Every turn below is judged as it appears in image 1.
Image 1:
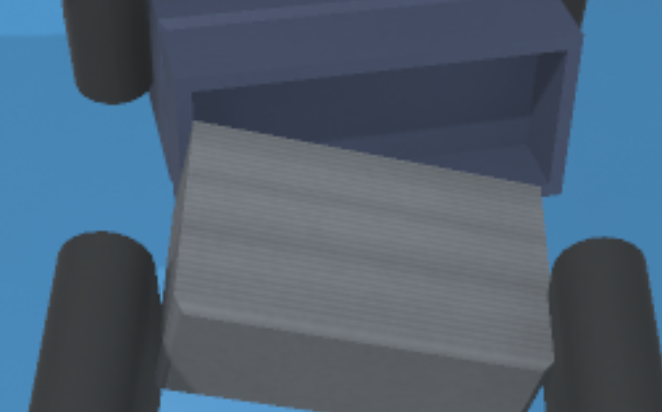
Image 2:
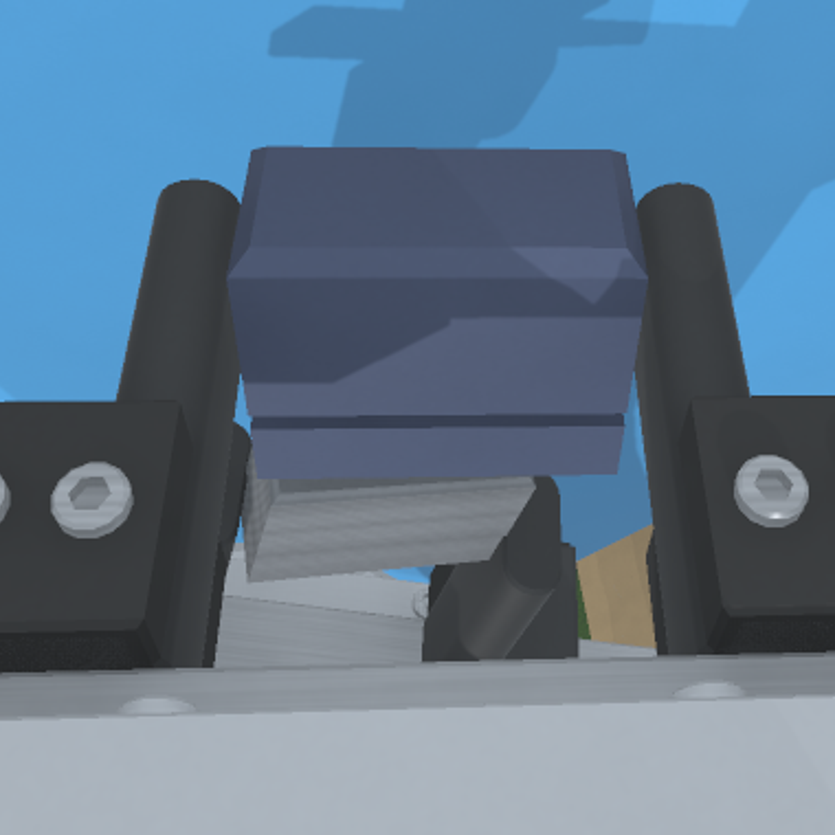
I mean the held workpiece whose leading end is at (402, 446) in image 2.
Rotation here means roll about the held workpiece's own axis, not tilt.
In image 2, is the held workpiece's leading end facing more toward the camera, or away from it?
toward
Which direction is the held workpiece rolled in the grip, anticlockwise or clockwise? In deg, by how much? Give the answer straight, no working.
14° clockwise
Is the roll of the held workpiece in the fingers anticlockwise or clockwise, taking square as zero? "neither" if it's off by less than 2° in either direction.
clockwise
